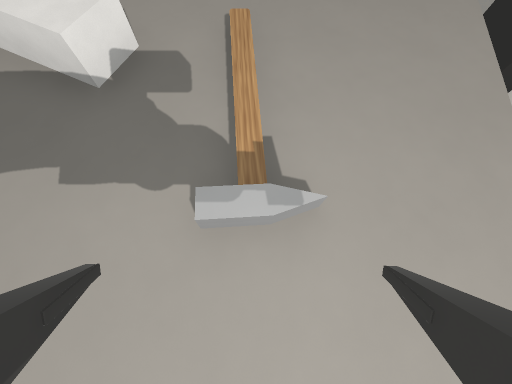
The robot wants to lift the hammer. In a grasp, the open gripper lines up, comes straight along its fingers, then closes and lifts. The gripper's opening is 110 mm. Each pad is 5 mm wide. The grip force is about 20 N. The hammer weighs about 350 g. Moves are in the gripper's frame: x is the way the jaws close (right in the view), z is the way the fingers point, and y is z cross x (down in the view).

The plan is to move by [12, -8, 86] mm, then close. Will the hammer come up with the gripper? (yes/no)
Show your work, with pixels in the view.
Open fingertips: [187, 196] and [336, 198]
Their height above the table: 11 mm
Way in: clear.
The fingers overlap it by 16 mm from their tips.
Width at the pads: 90 mm
Once gripped, the pads press on it head-on.
Weight: about 350 g
Center of mass: [248, 187]
The pads can hold that.
Answer: yes
